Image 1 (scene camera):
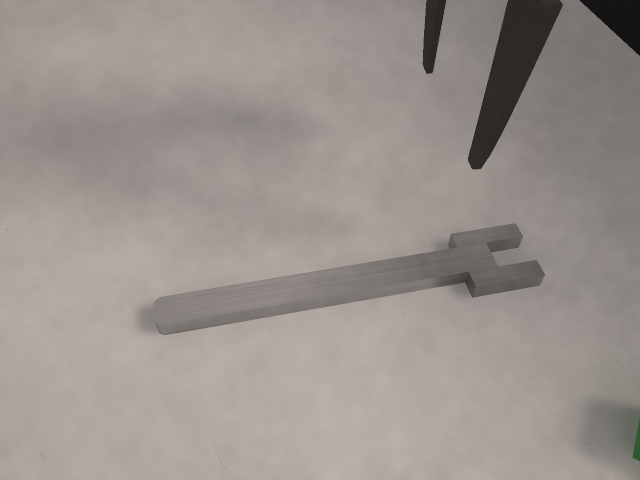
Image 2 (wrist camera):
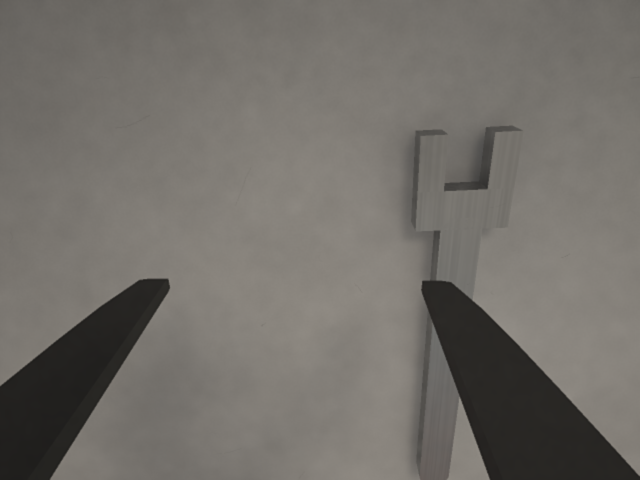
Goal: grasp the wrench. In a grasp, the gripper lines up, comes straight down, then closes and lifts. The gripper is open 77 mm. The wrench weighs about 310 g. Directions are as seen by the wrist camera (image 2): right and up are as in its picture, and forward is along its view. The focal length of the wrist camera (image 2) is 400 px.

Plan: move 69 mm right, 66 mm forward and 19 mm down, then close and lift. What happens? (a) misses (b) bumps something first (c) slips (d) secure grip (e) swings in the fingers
d

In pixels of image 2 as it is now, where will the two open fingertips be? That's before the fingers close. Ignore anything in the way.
(367, 308) and (532, 310)

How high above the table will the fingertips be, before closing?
5 mm
